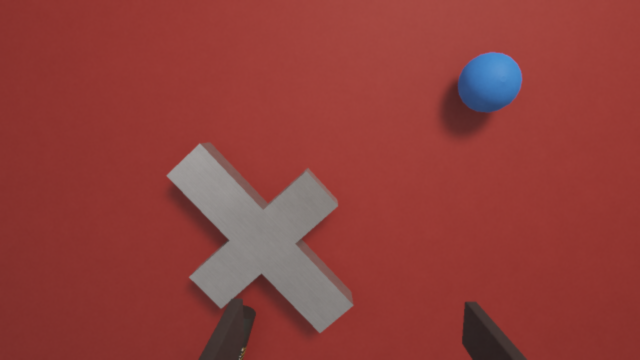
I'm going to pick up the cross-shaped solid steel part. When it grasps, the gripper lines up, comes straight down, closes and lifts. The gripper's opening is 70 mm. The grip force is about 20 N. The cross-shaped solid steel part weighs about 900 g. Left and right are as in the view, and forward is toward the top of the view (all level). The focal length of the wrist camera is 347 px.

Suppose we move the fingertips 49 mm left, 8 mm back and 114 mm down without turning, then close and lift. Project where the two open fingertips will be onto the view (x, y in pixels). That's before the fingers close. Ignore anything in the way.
(209, 235) and (317, 236)

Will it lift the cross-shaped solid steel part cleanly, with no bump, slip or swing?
Yes.

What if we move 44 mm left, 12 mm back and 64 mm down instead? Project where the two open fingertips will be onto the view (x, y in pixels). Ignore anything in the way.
(188, 272) and (325, 274)

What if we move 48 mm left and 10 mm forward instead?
(92, 288) and (311, 291)

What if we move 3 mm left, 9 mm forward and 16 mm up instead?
(220, 318) and (478, 321)

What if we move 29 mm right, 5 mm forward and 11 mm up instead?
(334, 322) and (579, 325)
